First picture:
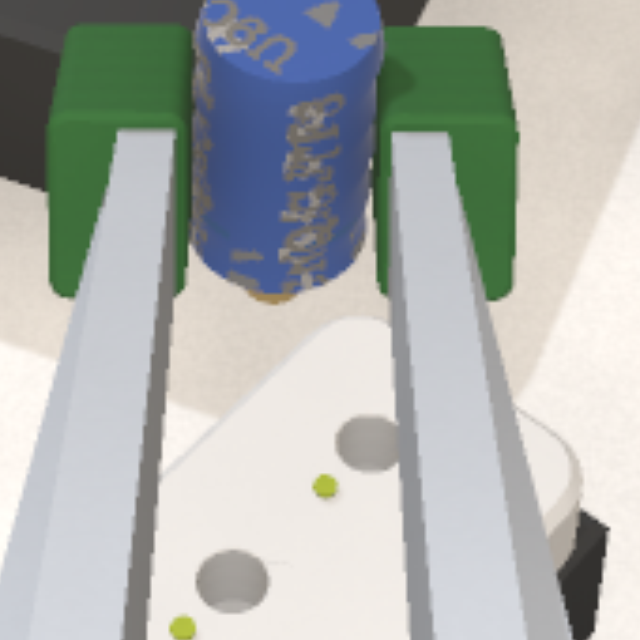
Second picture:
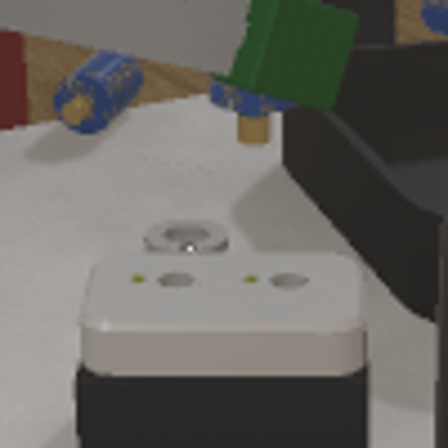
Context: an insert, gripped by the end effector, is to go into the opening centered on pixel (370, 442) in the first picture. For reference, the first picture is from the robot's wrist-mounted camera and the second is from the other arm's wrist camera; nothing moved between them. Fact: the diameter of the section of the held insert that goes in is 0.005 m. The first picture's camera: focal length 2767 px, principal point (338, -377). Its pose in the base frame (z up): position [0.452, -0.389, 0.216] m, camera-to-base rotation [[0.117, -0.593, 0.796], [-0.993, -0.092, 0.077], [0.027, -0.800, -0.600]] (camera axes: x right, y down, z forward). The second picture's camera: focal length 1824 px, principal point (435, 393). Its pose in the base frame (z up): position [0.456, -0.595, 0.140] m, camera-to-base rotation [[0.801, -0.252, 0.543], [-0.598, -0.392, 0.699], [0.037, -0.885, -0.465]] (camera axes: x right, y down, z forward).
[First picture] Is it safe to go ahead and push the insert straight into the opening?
No. Move the insert 8 mm right. Then push it straight in.
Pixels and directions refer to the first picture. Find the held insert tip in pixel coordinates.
(272, 279)
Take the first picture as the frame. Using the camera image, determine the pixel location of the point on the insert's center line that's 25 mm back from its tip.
(288, 55)
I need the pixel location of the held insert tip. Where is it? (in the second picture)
(253, 140)
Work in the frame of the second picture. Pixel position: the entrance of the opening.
(289, 280)
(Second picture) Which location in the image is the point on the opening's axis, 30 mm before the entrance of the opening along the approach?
(288, 91)
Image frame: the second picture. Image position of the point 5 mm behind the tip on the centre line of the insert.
(253, 108)
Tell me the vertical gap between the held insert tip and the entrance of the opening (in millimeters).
20 mm
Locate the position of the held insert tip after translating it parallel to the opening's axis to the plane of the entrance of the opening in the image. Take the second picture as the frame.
(254, 263)
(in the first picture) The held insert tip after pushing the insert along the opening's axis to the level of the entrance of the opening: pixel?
(269, 441)
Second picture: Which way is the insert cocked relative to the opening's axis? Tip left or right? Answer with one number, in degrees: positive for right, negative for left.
-0.8
